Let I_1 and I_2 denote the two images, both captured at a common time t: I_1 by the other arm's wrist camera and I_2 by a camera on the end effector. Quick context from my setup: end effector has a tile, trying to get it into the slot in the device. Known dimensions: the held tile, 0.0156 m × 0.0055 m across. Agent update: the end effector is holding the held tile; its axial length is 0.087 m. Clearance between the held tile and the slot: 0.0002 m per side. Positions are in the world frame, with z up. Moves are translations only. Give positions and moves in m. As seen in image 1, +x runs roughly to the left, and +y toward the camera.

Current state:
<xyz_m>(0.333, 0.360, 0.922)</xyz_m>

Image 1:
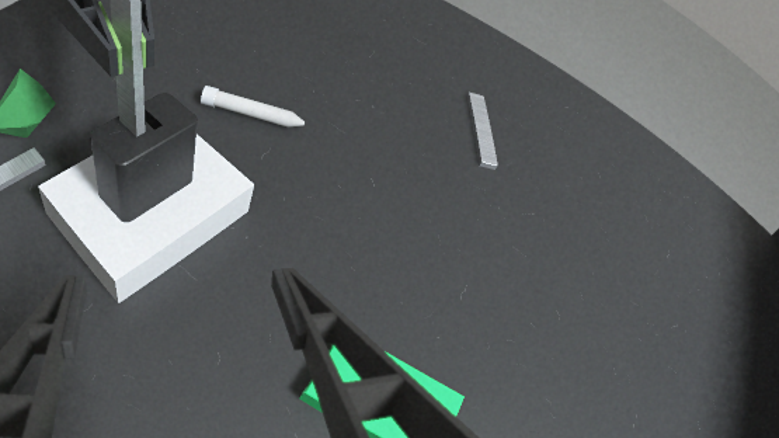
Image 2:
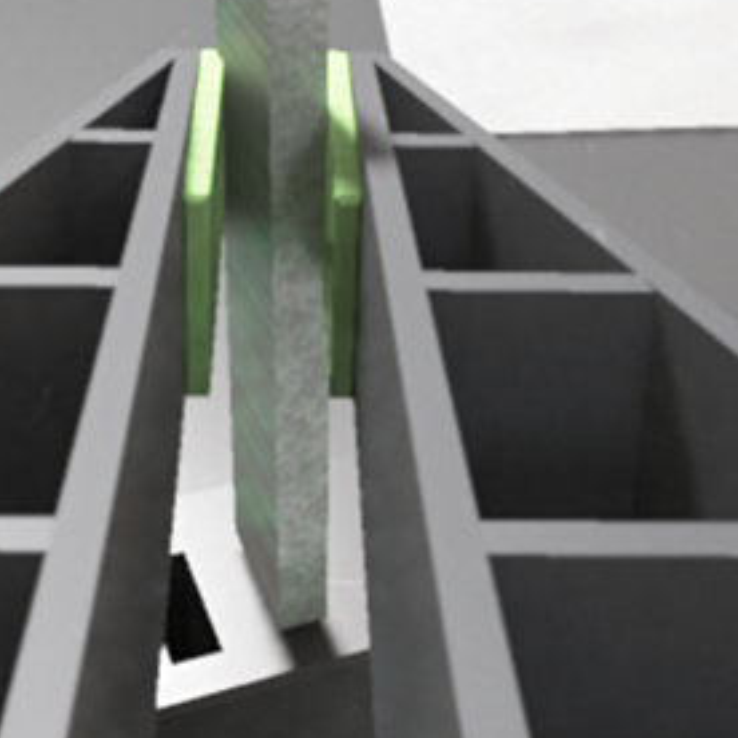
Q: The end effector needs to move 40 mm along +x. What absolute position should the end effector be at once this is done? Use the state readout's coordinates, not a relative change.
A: (0.373, 0.360, 0.922)
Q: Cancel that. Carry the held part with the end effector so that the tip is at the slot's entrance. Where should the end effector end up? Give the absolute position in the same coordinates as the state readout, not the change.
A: (0.324, 0.352, 0.921)
